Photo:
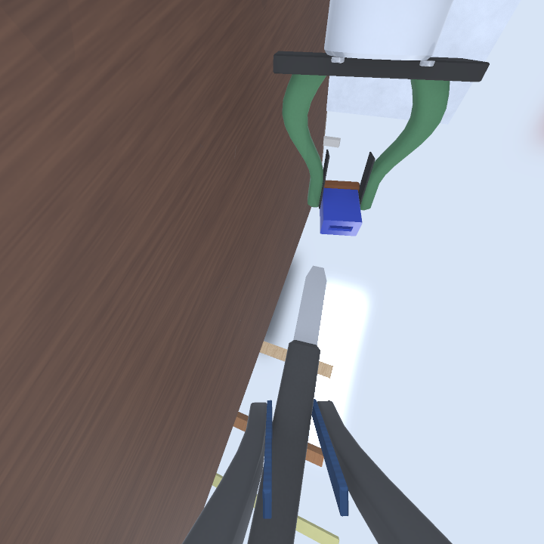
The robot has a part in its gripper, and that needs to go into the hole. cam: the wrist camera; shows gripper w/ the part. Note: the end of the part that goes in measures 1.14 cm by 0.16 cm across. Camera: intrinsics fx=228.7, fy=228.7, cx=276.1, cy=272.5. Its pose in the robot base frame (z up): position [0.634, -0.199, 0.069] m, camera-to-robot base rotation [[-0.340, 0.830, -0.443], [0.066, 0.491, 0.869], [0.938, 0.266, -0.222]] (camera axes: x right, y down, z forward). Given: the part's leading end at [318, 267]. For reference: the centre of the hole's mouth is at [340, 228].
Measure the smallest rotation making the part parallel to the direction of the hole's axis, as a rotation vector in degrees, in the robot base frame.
[0, -9, 1]
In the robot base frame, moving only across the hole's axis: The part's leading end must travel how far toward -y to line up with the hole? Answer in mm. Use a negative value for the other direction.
+3
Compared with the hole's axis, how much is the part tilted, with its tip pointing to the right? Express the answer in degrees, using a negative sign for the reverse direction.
+8.7
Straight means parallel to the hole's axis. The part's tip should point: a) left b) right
a
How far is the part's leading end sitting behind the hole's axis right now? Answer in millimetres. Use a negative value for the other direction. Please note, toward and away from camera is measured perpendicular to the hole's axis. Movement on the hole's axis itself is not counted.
+1
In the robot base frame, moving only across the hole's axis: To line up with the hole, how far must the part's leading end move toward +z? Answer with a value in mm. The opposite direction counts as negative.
+13
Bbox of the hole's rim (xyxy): [329, 226, 351, 230]
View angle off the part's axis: 58.1°
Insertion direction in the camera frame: [0.08, -0.87, 0.49]
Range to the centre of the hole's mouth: 14.6 cm
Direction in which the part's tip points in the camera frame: [0.23, -0.85, 0.47]
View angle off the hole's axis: 50.1°
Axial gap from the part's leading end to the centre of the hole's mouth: 26 mm
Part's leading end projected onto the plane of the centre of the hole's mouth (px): [317, 231]
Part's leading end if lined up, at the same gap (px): [343, 264]
